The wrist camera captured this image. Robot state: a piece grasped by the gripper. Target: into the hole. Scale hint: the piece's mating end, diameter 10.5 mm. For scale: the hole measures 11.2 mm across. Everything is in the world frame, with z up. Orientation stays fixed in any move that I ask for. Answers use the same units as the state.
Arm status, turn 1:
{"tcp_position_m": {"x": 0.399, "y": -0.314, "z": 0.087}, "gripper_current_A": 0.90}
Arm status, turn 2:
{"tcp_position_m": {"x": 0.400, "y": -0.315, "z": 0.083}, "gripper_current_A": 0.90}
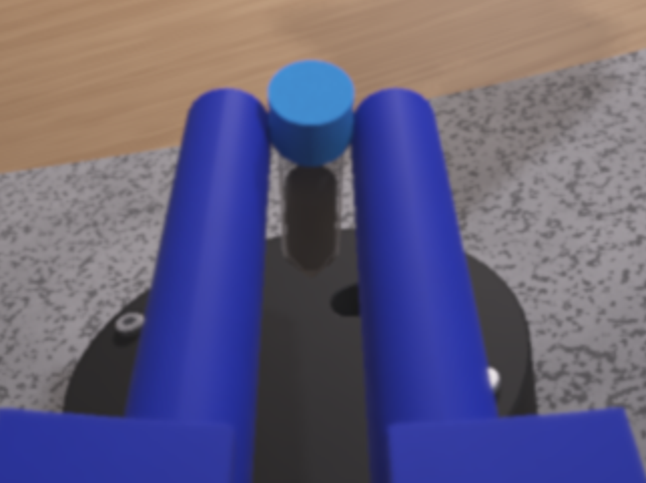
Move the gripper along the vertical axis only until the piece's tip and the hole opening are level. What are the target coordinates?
{"x": 0.400, "y": -0.315, "z": 0.064}
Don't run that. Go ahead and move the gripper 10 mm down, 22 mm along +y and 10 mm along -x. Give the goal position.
{"x": 0.390, "y": -0.293, "z": 0.073}
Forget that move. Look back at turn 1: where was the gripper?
{"x": 0.399, "y": -0.314, "z": 0.087}
